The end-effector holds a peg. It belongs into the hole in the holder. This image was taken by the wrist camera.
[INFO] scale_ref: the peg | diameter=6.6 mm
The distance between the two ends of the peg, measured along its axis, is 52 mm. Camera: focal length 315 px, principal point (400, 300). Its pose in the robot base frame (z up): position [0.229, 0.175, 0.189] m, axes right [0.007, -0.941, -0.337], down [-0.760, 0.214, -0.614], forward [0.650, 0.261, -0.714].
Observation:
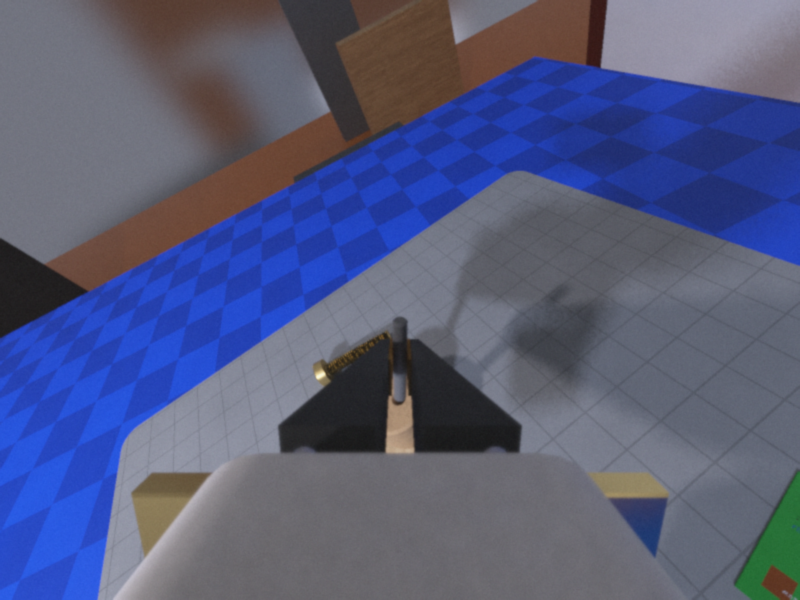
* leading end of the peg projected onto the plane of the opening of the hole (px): (403, 401)
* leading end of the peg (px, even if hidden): (400, 397)
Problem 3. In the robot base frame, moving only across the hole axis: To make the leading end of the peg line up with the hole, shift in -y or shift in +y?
+y
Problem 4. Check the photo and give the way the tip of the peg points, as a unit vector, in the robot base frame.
[-0.23, 0.33, -0.92]
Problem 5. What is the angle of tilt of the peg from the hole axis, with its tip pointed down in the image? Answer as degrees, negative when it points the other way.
13
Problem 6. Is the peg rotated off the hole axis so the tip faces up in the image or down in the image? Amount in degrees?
13° down
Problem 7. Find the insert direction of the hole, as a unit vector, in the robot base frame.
[0.00, 0.00, -1.00]
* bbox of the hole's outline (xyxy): [392, 391, 405, 404]
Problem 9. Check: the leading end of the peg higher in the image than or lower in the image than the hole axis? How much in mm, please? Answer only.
2.6 mm lower
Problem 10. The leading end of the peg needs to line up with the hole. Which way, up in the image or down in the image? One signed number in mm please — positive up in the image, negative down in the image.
2.6
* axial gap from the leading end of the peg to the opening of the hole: 6.0 mm
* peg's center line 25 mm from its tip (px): (400, 364)
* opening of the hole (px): (398, 397)
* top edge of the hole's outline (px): (398, 391)
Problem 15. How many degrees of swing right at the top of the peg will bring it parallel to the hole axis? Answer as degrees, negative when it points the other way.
-19
